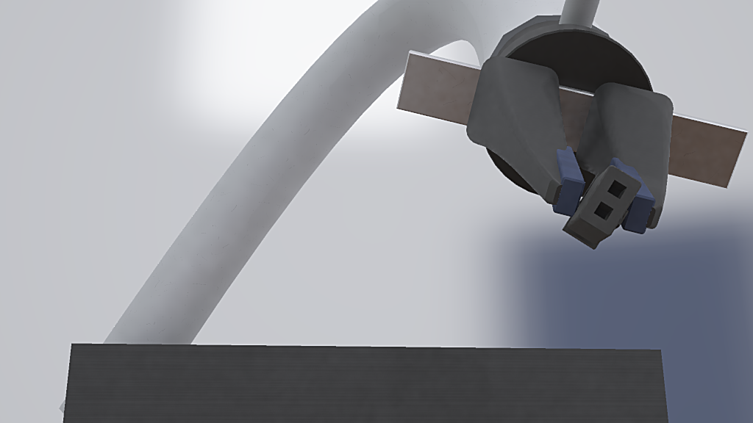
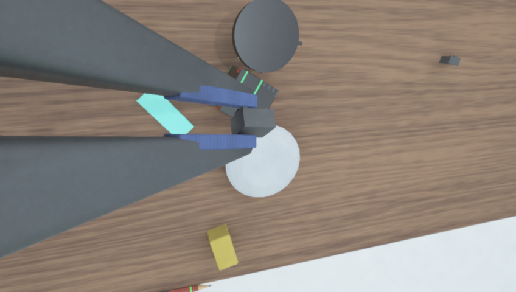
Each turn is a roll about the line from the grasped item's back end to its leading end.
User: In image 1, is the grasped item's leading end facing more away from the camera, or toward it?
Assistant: Toward

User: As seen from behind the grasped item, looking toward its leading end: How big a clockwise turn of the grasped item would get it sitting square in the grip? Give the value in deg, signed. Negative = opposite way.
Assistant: +19

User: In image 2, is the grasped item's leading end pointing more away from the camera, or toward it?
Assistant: Away
